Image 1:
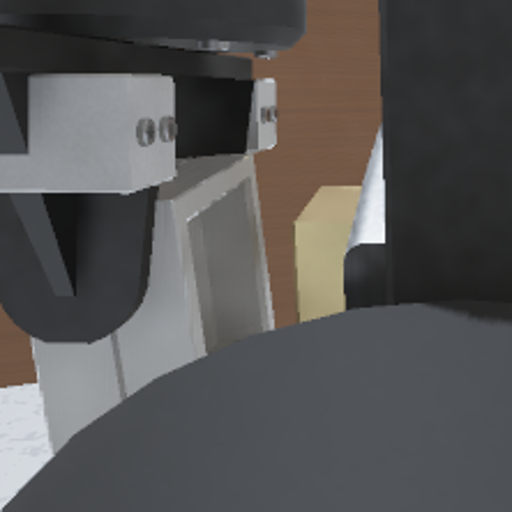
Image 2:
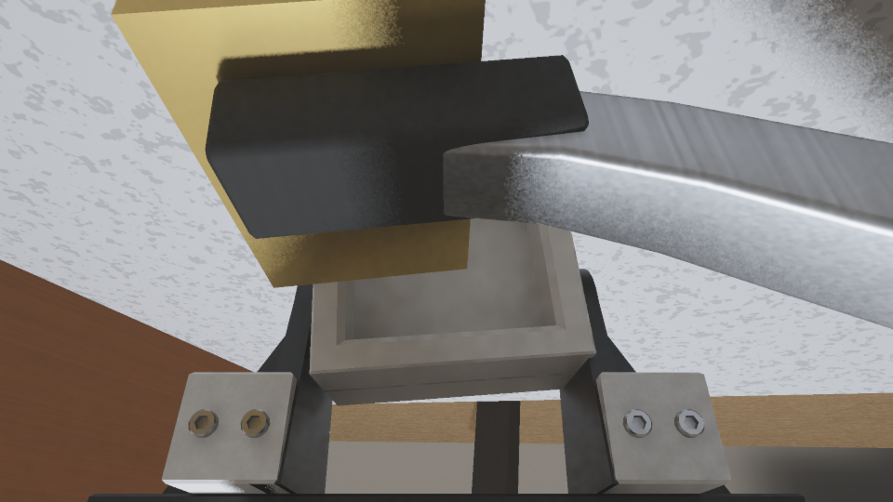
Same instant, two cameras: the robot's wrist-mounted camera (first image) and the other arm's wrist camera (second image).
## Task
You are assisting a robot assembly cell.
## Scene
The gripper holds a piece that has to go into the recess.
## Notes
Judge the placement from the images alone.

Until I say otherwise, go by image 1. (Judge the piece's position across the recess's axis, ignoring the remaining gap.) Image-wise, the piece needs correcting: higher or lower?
Lower

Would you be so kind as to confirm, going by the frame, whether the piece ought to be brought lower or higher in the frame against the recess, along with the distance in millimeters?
Lower, 3.4 mm

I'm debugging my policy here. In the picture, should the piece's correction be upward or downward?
Downward

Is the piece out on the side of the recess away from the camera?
Yes

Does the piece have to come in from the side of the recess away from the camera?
Yes

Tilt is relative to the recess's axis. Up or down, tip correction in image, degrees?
Down 4.1°
